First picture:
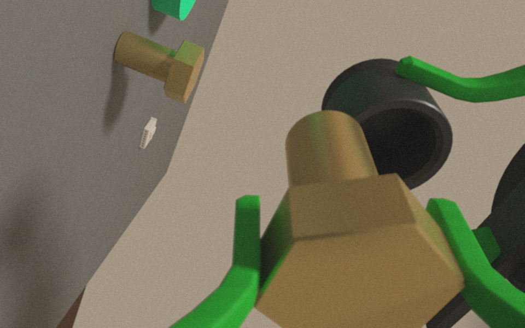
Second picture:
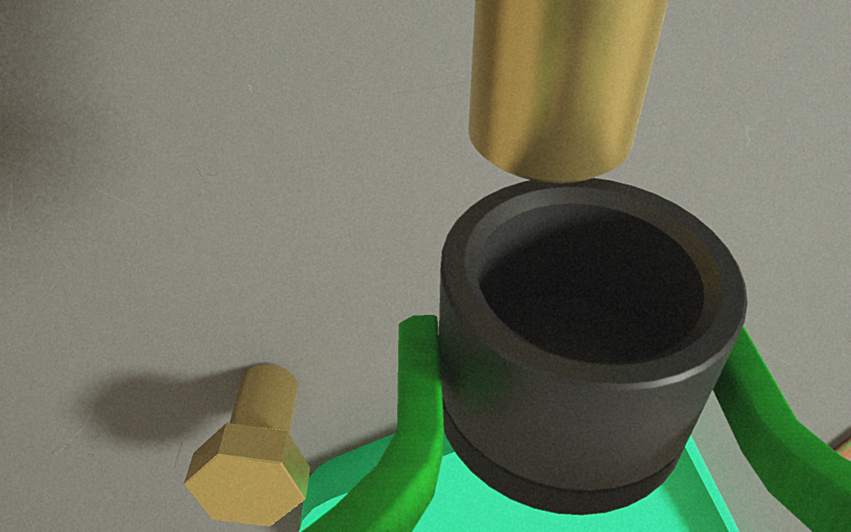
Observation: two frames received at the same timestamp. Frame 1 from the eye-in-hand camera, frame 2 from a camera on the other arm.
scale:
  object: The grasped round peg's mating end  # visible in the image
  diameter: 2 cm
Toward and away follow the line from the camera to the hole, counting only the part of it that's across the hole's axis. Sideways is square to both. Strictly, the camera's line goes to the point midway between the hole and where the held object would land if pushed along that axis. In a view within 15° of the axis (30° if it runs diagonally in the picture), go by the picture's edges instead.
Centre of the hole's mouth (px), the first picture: (391, 151)
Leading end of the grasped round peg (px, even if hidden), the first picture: (323, 142)
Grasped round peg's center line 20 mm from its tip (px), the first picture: (335, 193)
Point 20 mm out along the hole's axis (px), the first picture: (413, 202)
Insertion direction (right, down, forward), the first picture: [-0.01, -0.60, 0.80]
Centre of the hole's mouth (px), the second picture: (590, 264)
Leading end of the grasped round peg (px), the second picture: (548, 139)
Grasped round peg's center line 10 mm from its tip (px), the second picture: (559, 65)
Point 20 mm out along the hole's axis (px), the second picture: (628, 98)
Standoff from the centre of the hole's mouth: 2.7 mm
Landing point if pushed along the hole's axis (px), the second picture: (545, 157)
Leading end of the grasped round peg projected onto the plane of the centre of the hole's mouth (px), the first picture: (322, 136)
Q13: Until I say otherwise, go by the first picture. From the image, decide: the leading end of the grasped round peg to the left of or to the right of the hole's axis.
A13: Left
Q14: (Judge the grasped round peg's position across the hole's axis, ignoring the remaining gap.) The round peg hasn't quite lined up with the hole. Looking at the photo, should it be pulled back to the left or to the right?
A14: It should be pulled back to the right.
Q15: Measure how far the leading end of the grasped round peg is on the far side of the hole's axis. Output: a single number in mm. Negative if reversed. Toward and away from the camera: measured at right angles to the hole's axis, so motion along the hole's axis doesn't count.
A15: -11.8
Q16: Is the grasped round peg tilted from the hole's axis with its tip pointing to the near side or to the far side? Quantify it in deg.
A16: 0°
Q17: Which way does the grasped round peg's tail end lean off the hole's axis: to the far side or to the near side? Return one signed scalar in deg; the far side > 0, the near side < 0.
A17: 0
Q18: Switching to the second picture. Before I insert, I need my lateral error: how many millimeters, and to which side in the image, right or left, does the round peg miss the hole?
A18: 7.2 mm, left
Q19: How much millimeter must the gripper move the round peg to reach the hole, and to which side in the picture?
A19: 7.2 mm to the right
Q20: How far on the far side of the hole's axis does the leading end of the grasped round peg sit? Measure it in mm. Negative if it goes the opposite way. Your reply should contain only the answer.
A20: 18.3
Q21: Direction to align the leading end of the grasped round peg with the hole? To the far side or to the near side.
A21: Near side
